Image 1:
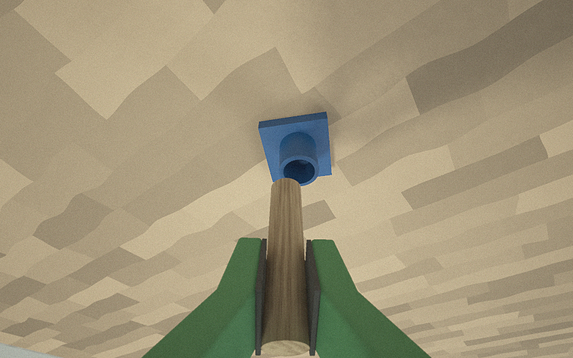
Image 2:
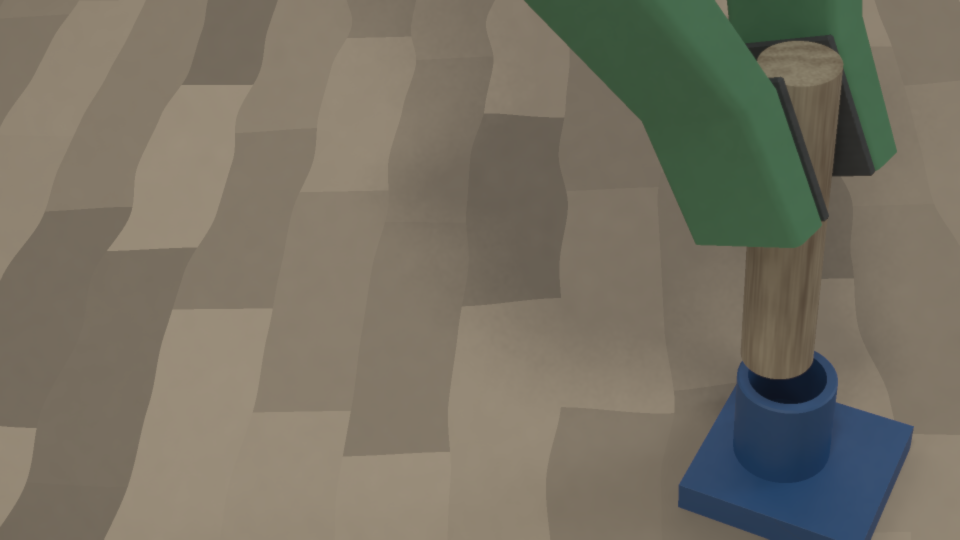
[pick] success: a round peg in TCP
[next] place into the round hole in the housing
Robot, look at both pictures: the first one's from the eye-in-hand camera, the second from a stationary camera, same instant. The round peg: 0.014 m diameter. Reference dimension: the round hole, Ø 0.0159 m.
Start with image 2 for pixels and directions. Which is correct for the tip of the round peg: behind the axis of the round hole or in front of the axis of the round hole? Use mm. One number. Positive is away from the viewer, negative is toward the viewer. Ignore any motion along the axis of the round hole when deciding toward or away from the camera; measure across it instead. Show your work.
Image 2: tip at (776, 353), round hole at (787, 376)
Image 1: tip at (286, 189), round hole at (299, 172)
Let g be the gap along the axis, d the offset away from image 2's camera, and s the offset to the right in image 2
s ≈ -2.4 mm
In image 2 it looks 4.2 mm out along the axis: 0.71 g + 0.7 d = 4.2
In image 1 it looks -6.5 mm across the axis (right is positive): 0.93 d + 0.38 s = -6.5
Solving: g = 11.8 mm, d = -6.0 mm
Answer: -6.0
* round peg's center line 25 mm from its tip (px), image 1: (285, 232)
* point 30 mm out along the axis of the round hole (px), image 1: (301, 218)
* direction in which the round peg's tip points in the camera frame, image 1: [0.00, -0.68, 0.74]
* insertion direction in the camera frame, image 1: [0.00, -0.68, 0.74]
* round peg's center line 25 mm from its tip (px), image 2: (784, 255)
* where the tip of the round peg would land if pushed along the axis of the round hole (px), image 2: (773, 396)
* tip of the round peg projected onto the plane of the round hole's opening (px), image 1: (286, 172)
